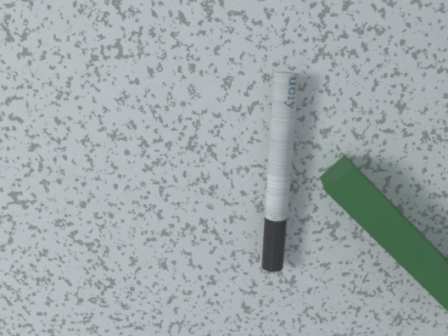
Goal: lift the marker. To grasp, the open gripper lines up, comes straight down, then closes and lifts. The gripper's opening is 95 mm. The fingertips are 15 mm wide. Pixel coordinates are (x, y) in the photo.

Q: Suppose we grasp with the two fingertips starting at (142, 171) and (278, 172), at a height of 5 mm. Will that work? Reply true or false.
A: false
